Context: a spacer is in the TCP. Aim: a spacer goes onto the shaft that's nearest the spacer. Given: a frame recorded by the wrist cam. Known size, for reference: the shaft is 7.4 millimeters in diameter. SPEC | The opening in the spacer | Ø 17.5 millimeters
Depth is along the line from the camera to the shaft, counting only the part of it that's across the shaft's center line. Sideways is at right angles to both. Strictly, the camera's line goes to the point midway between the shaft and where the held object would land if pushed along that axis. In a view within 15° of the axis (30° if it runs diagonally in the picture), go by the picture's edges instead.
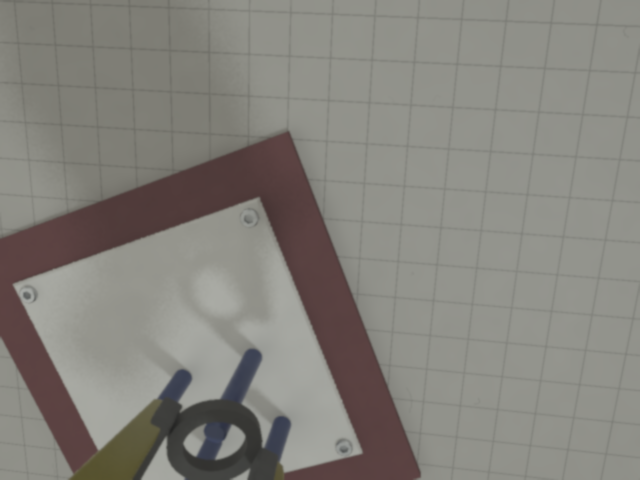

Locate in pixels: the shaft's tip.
(214,433)

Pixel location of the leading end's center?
(214,435)

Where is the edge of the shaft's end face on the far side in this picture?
(210,441)

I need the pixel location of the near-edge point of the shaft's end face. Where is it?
(218,426)

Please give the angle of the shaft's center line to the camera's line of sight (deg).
37.1

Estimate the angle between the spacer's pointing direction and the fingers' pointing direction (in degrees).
20.4

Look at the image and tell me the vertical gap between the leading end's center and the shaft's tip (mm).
13.2

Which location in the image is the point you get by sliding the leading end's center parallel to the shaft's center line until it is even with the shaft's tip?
(226,410)

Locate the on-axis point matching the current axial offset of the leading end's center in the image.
(201,460)

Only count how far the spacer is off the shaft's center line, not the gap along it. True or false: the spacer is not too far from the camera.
True

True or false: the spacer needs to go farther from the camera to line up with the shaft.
True

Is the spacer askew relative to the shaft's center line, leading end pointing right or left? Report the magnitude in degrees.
20.6° left

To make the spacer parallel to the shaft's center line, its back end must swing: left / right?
Left
